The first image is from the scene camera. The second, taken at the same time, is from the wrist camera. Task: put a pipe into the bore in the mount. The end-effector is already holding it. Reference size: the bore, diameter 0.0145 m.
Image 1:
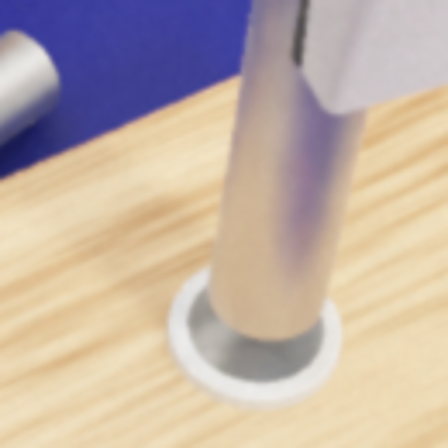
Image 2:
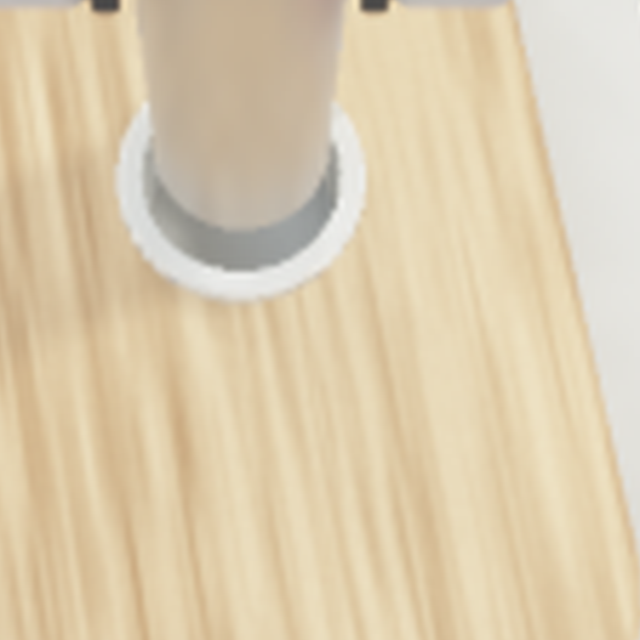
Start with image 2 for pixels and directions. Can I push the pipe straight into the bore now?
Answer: Yes. It's lined up and straight, so guide it straight in.
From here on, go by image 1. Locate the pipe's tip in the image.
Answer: (267, 290)
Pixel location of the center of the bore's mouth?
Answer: (256, 326)
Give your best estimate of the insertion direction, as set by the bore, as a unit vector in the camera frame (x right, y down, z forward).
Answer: [-0.13, 0.53, 0.84]
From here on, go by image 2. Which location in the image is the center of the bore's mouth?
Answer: (241, 174)
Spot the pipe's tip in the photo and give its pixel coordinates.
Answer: (241, 144)
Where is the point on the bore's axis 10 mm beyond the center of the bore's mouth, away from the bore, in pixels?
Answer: (241, 135)
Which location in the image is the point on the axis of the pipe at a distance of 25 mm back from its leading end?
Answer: (240, 28)
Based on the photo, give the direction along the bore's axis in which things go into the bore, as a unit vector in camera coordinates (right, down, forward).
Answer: [0.00, 0.35, 0.94]
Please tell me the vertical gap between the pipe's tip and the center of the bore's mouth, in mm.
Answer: 6.1 mm
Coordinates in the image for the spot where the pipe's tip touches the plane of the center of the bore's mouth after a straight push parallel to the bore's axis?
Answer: (241, 167)
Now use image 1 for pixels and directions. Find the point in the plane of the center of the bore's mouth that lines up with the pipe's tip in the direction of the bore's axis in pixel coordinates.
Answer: (260, 324)
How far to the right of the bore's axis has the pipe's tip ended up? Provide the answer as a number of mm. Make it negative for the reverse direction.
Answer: 0.4
